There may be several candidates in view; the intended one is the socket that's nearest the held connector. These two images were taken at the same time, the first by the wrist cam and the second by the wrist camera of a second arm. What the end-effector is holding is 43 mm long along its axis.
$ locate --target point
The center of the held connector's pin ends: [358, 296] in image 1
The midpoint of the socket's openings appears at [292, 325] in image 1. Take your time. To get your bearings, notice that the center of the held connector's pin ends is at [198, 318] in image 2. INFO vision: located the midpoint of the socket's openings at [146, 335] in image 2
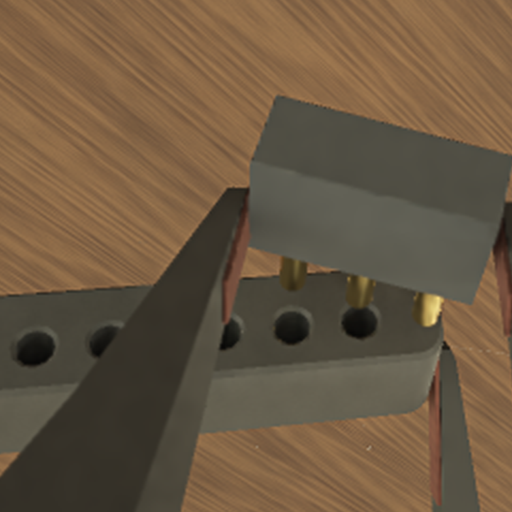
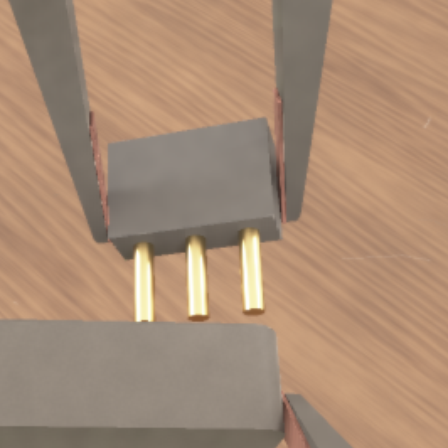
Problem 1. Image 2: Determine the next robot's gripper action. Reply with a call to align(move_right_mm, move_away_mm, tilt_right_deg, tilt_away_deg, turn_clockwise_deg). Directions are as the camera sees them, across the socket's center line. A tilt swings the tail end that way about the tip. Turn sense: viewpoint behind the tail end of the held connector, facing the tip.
align(-11.3, -3.4, 0, 3, -21)
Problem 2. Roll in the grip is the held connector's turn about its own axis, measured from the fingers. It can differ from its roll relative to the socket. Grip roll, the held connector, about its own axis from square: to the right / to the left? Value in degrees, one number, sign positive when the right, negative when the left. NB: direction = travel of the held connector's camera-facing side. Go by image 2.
-11
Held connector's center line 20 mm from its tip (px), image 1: [369, 238]
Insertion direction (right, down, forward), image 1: [-0.13, 0.65, 0.75]
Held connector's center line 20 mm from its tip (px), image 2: [195, 234]
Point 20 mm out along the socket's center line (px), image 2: [144, 250]
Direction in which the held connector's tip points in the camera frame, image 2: [0.00, 0.92, -0.39]
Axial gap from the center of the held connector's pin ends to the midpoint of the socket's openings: 5.0 mm
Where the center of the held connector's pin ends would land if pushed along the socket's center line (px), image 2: [199, 339]
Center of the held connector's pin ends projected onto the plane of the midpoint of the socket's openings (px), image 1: [356, 310]
